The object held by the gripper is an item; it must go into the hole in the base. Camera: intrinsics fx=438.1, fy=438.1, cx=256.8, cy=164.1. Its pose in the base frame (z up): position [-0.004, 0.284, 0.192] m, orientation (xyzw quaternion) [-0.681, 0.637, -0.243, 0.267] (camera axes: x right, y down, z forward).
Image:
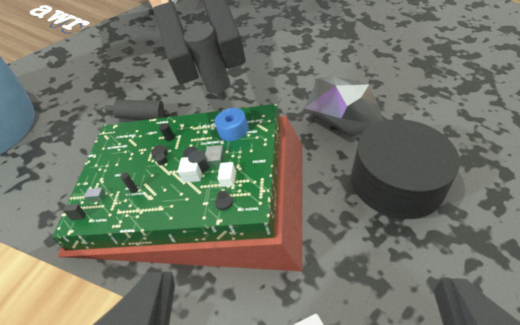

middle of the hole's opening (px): [229, 118]
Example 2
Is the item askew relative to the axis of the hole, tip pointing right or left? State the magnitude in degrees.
1° right
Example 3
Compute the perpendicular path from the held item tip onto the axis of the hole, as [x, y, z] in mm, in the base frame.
[1.2, 0.6, -0.1]
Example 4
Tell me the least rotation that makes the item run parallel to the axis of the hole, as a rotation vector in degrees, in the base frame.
[1, 0, 0]
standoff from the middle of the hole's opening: 12 mm
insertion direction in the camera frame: [0.22, 0.67, 0.71]
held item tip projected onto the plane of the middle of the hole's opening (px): [230, 120]
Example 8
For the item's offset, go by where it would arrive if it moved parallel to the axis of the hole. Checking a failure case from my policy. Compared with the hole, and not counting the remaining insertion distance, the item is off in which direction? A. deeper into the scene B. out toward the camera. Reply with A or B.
B
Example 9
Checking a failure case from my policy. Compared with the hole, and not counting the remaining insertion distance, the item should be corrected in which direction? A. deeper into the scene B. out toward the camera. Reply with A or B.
A
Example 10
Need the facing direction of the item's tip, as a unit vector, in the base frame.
[0.00, -0.23, -0.97]
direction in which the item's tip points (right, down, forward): [0.24, 0.66, 0.71]
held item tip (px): [222, 97]
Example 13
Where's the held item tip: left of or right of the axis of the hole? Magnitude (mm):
0 mm
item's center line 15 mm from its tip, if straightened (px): [211, 64]
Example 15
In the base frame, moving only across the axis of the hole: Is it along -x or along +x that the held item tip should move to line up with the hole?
+x
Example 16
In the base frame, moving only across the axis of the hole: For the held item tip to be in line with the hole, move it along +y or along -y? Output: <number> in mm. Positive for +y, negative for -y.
1
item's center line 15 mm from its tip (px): [210, 64]
